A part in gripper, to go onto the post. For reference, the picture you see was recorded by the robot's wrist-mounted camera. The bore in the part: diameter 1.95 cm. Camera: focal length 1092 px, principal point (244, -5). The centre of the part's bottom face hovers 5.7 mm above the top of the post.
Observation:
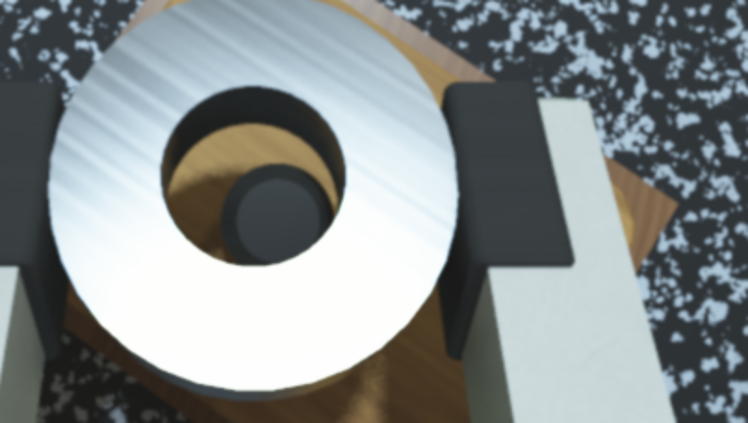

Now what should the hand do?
Tilt the part's rear end 15° toward the bottom of the picture, pivoting on its leading end. Shift the part 3.1 mm right. Then slide it straight on.
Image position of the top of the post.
(278, 221)
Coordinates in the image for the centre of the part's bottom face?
(252, 205)
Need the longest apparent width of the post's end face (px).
84 px
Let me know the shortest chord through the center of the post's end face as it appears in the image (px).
82 px
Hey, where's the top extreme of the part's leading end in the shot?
(251, 36)
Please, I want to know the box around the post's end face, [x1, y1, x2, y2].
[236, 179, 319, 263]
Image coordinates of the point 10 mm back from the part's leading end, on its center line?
(253, 181)
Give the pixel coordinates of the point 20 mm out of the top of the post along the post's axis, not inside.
(282, 227)
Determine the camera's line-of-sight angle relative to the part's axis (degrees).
14°
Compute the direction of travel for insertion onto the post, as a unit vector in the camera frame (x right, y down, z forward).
[0.01, 0.17, 0.98]
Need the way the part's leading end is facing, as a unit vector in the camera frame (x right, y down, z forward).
[0.00, 0.43, 0.90]
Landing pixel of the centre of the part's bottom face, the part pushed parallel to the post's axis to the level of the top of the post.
(252, 204)
